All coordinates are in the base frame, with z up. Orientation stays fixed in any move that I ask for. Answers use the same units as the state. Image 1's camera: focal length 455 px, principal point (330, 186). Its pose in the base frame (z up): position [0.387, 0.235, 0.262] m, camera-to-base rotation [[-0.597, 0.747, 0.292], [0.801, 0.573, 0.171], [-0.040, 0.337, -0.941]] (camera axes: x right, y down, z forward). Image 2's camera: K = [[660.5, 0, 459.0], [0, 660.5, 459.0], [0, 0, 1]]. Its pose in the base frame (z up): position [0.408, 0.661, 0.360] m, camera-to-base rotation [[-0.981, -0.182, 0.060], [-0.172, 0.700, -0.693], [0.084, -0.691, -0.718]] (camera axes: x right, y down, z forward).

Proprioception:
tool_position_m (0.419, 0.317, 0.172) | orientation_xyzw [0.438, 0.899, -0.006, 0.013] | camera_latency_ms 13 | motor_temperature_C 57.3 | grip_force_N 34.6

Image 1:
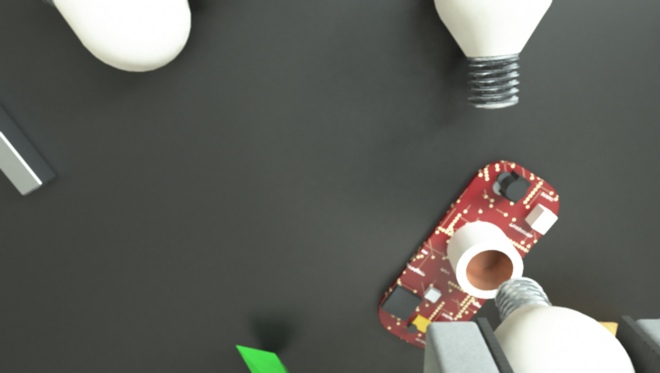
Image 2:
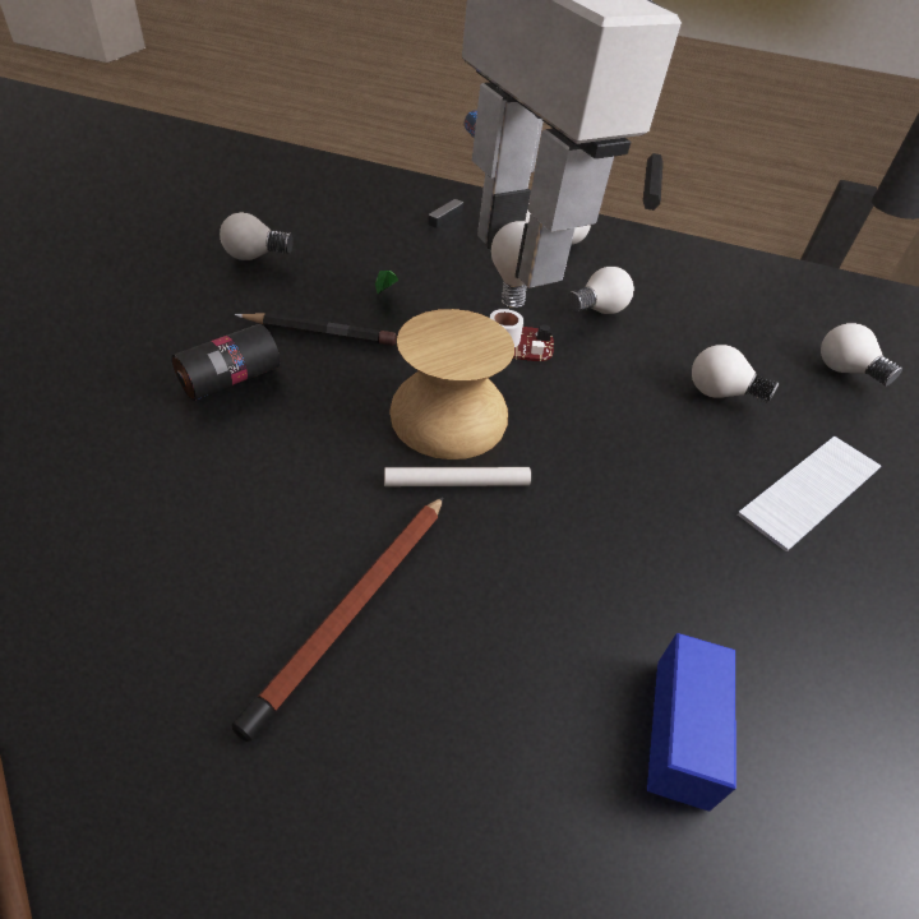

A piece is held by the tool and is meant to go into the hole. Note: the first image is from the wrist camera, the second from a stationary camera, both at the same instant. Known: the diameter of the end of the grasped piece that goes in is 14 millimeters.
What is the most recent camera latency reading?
13 ms
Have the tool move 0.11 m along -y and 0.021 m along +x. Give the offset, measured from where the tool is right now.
(0.021, -0.110, 0.000)
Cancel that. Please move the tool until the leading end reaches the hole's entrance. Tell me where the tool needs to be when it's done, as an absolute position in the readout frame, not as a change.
(0.421, 0.314, 0.158)
